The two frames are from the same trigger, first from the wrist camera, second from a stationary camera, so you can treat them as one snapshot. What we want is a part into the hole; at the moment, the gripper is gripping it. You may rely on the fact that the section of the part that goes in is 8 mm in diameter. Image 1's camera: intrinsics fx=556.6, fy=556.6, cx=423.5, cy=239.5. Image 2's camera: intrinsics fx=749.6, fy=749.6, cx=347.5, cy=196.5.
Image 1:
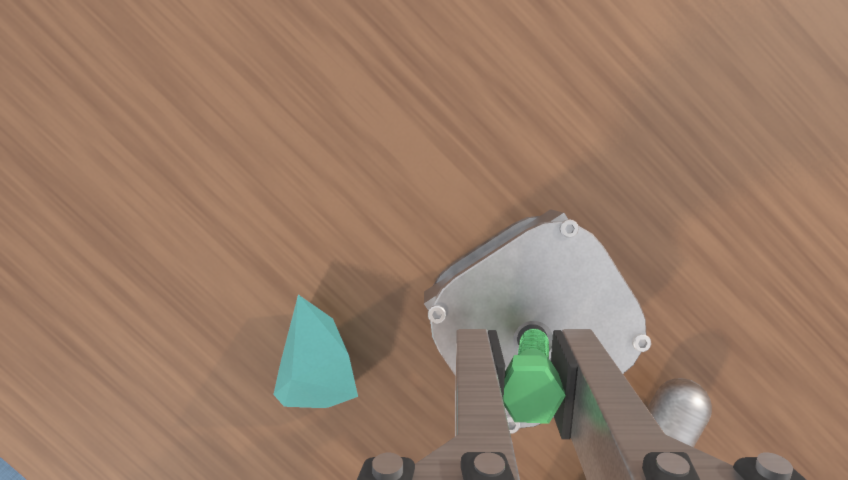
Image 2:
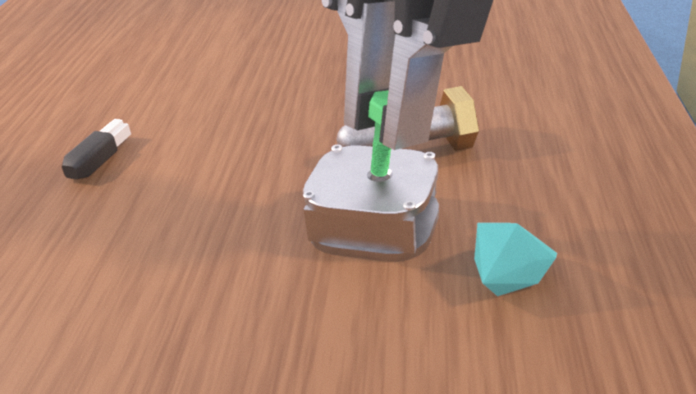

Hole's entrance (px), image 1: (533, 340)
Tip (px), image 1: (534, 342)
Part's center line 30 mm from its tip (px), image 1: (531, 382)
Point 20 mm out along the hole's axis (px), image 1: (549, 364)
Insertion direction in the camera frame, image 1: [0.00, -0.11, 0.99]
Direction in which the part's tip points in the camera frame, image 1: [0.22, -0.12, 0.97]
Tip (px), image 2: (379, 170)
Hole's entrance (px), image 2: (379, 174)
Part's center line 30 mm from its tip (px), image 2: (385, 115)
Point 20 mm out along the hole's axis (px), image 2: (376, 134)
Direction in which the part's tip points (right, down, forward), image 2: [-0.06, 0.72, 0.69]
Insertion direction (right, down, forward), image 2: [0.09, 0.82, 0.56]
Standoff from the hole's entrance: 1.9 mm
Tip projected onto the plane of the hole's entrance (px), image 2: (379, 174)
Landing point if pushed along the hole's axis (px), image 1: (533, 340)
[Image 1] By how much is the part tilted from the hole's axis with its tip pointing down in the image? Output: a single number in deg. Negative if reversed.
0
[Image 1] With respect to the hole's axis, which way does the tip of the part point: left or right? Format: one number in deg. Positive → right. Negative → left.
12
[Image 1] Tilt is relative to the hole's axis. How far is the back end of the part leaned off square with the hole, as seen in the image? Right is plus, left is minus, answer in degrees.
-12°
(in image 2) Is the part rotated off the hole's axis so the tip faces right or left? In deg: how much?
Left, 8 degrees
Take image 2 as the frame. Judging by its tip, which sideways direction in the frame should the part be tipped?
Right
